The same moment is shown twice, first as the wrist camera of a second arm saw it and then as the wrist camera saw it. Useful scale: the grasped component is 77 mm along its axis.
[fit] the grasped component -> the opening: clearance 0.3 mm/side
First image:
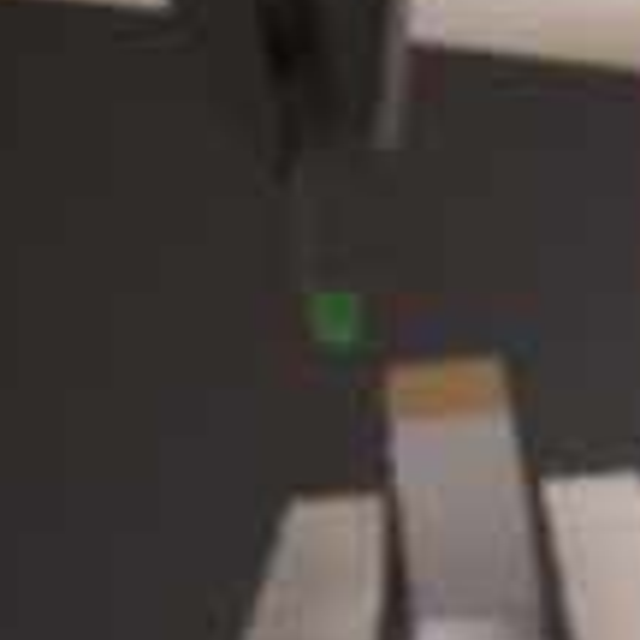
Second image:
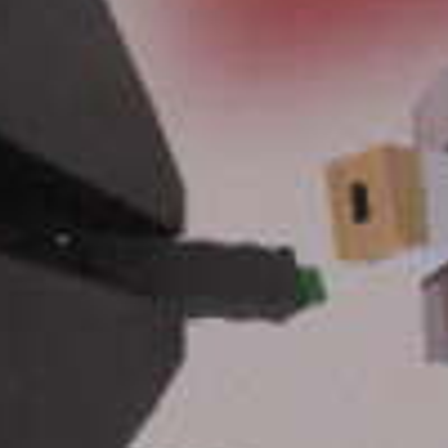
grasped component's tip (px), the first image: [339, 335]
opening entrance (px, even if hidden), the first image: [444, 390]
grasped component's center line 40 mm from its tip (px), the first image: [314, 54]
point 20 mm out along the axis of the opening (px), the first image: [420, 226]
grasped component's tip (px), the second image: [317, 287]
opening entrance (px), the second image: [360, 202]
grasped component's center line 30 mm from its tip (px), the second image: [83, 271]
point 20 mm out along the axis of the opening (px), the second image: [220, 185]
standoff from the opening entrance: 7.8 mm
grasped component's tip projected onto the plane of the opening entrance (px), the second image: [369, 291]
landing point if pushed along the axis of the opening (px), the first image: [345, 403]
